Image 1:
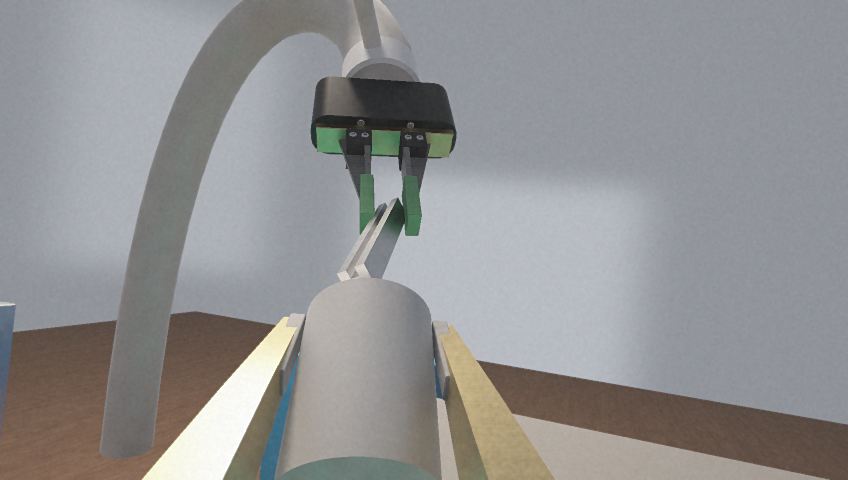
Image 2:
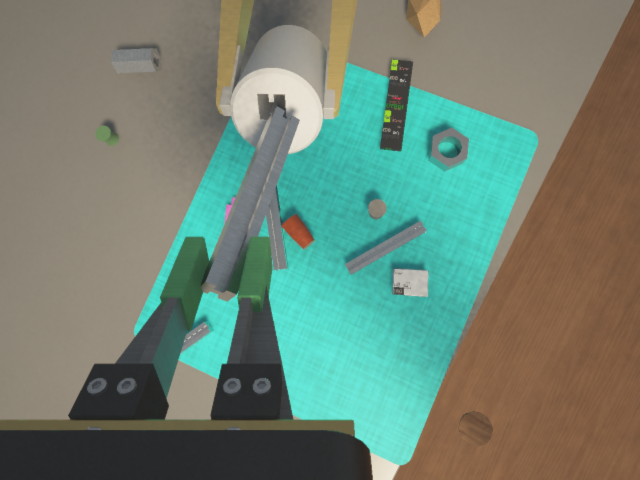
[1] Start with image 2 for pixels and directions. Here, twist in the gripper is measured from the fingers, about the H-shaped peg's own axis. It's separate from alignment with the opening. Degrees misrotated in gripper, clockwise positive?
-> +29.0°

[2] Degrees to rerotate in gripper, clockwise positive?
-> -29.0°

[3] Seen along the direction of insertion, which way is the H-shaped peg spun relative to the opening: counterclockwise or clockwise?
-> It's spun clockwise.

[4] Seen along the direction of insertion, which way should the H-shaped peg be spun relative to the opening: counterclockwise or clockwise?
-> It should be spun counterclockwise.

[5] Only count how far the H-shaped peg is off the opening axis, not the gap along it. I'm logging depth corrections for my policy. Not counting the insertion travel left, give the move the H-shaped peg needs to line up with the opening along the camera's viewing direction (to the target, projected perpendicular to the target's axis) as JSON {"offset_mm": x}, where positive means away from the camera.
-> {"offset_mm": 3.4}

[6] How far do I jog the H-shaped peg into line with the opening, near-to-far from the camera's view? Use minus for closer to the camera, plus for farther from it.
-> +3.4 mm

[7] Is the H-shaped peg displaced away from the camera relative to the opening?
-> No

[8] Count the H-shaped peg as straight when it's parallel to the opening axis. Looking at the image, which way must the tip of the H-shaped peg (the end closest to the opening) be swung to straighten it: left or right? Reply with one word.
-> left

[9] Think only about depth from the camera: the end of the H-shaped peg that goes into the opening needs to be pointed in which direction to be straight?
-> Away from the camera

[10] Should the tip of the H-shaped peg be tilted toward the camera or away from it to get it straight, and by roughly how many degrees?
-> Away from the camera, 19.1°

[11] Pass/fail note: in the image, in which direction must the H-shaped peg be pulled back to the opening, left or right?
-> Left

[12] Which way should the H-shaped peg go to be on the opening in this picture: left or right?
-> left
